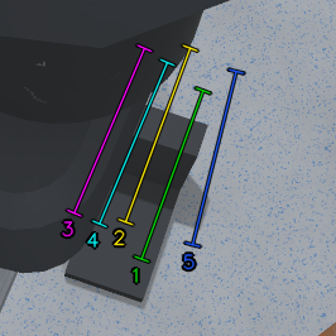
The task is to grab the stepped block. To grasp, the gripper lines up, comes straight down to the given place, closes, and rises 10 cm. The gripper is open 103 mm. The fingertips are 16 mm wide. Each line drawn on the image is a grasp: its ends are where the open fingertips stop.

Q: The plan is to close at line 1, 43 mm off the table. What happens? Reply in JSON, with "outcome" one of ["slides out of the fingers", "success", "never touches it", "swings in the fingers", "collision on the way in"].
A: {"outcome": "success"}
